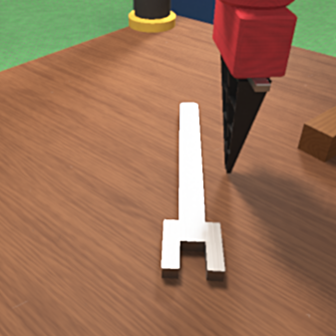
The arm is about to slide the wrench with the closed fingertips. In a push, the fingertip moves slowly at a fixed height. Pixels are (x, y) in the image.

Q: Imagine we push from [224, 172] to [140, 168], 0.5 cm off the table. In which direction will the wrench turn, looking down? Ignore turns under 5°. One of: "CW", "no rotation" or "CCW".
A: CCW
